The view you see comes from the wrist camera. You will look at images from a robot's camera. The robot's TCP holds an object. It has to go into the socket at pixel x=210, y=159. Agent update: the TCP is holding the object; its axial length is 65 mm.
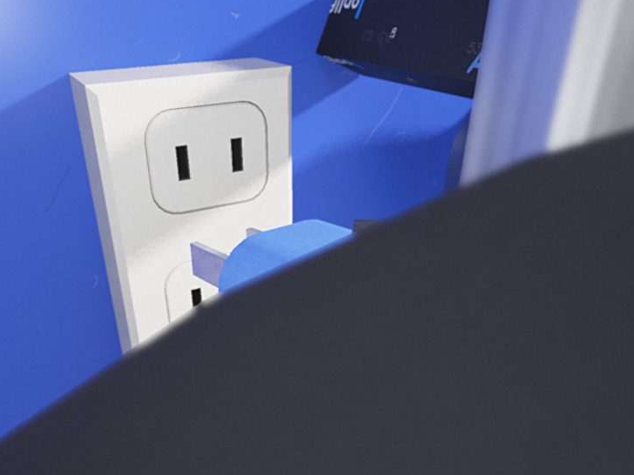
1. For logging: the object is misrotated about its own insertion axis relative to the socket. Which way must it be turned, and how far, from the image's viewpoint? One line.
counterclockwise 3 degrees
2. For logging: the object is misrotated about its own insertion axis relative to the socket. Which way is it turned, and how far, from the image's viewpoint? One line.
clockwise 3 degrees
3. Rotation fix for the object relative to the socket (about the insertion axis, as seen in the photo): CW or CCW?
CCW
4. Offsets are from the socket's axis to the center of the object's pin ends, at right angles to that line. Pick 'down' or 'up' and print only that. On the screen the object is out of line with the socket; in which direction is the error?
down
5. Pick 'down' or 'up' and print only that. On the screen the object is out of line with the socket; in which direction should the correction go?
up
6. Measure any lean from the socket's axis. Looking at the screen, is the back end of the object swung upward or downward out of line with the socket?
upward
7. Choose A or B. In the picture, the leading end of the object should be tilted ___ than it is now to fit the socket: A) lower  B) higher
B
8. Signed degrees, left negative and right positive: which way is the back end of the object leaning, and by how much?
+13°
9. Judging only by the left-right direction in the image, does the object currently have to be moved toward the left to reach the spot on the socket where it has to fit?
No
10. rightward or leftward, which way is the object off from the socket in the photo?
leftward
